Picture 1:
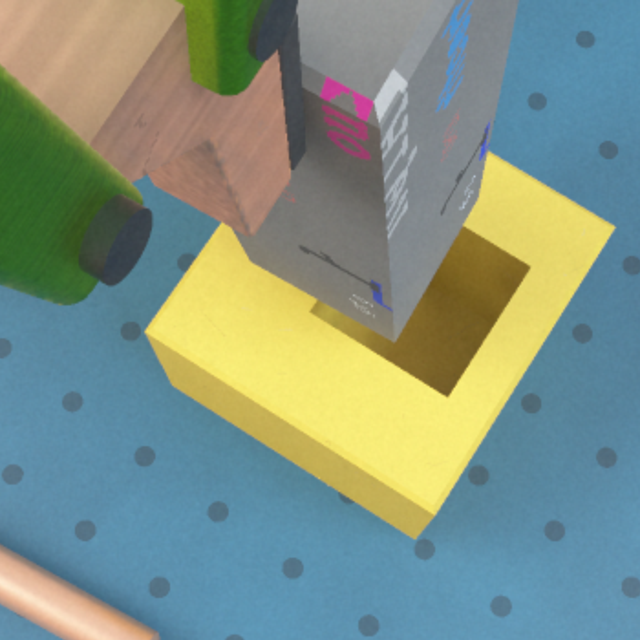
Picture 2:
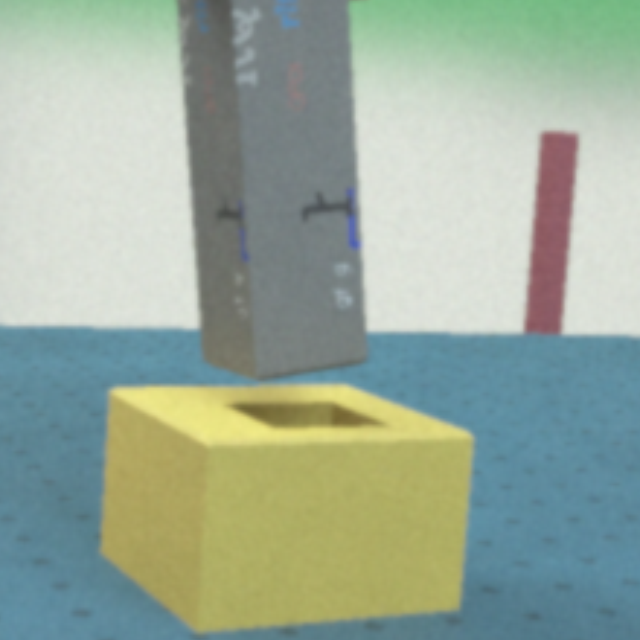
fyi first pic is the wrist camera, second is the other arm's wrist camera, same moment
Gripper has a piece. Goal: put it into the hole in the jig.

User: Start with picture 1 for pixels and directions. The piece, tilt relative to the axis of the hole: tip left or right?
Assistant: Right
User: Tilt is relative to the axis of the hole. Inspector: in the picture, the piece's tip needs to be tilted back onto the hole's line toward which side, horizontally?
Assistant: Left
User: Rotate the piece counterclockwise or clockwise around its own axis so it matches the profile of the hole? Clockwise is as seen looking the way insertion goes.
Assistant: Clockwise
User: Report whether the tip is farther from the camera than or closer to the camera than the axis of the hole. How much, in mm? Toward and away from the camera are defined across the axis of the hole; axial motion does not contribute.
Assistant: Farther, 4.3 mm
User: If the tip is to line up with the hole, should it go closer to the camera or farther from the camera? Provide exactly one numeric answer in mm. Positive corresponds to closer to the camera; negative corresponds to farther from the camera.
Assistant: 4.3
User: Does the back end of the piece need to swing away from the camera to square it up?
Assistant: Yes
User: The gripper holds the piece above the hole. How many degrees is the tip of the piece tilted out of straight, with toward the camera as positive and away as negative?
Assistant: -7.0°
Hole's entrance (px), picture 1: (421, 289)
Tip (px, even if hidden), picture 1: (364, 232)
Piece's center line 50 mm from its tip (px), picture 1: (346, 107)
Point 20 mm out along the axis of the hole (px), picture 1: (434, 243)
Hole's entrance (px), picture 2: (305, 414)
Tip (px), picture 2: (284, 364)
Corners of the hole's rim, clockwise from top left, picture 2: (220, 403), (332, 401), (392, 426), (273, 429)
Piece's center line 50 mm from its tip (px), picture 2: (269, 124)
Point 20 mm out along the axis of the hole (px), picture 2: (311, 317)
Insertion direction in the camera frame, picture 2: [-0.07, 0.99, 0.12]
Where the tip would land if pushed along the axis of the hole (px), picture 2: (281, 404)
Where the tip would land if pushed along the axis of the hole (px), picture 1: (362, 252)
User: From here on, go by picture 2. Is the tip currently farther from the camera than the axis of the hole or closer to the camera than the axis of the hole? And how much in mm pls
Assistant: Farther, 10.3 mm
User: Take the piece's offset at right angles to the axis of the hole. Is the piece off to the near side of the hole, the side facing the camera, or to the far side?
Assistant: far
